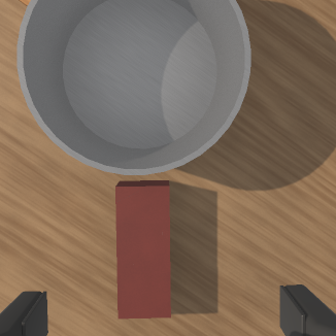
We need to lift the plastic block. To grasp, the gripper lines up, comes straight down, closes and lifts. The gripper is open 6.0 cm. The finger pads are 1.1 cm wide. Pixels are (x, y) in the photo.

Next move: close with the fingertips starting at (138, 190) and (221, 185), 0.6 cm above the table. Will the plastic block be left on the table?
Yes.
